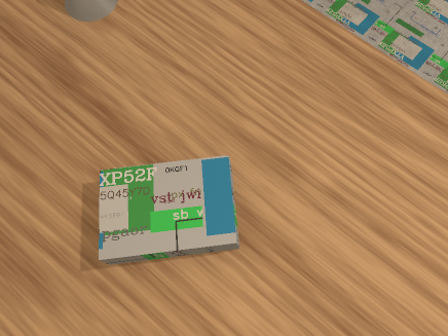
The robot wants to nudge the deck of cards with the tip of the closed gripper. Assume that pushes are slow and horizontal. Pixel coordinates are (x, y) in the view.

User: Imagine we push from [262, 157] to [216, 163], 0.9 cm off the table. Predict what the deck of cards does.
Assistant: It slides, and turns counterclockwise by about 10° (seen from above).
